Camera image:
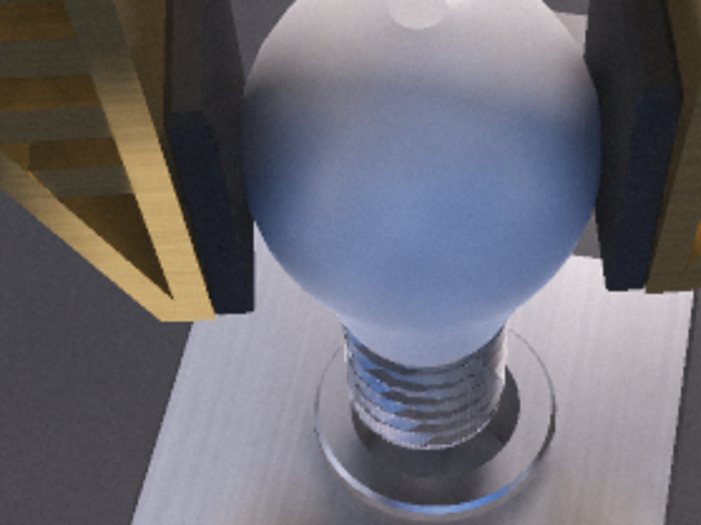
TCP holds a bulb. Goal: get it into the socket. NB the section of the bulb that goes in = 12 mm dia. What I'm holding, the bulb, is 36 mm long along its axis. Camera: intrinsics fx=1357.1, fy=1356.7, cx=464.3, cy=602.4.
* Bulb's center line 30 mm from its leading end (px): (420, 94)
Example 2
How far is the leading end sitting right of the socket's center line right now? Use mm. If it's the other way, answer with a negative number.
-0.6
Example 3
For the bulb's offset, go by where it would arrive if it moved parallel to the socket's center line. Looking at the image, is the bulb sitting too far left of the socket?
Yes
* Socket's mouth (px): (435, 403)
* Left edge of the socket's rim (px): (350, 405)
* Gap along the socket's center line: 2.4 mm
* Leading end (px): (426, 386)
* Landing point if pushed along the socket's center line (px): (427, 403)
